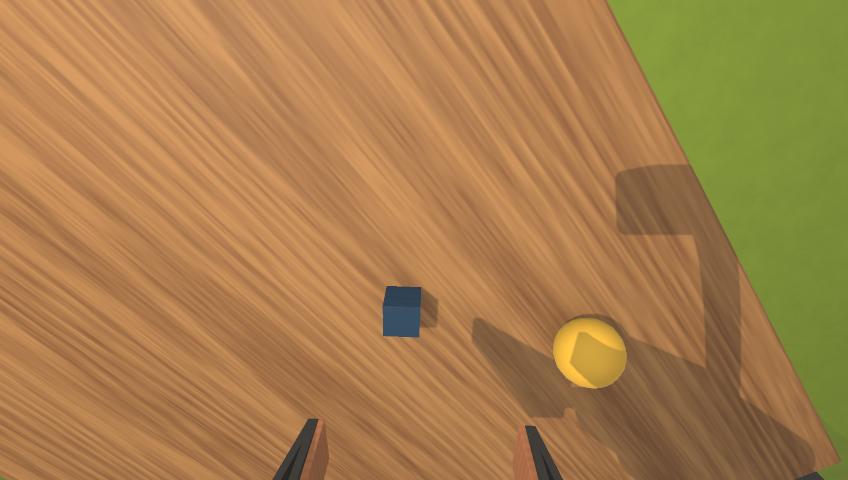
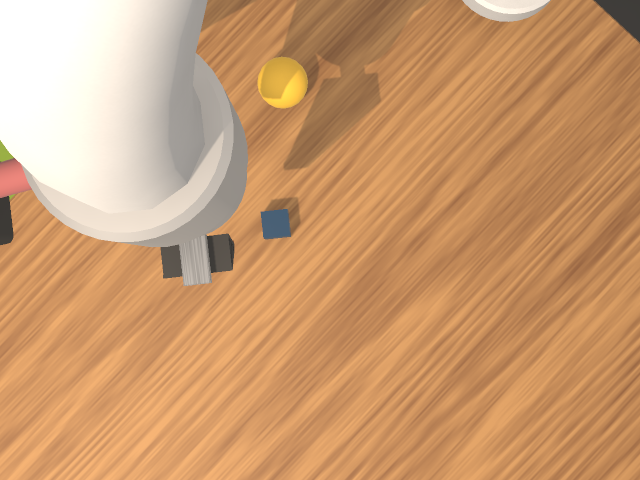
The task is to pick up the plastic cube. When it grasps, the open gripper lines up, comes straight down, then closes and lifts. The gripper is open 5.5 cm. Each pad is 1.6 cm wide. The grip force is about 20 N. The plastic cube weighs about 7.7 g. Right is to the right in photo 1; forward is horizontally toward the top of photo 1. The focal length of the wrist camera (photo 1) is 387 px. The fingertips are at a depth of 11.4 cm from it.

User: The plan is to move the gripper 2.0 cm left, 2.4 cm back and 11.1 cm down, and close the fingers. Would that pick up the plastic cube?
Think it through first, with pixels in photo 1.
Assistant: Open fingertips: (344, 297) and (439, 300)
Their height above the table: 0.6 cm
Way in: clear.
The fingers overlap it by 1.4 cm from their tips.
Width at the pads: 2.1 cm
Once gripped, the pads press on it head-on.
Weight: about 7.7 g
Center of mass: (402, 311), 0.6 cm horizontally from the middle of where it's gripped
The pads can hold that.
Answer: Yes
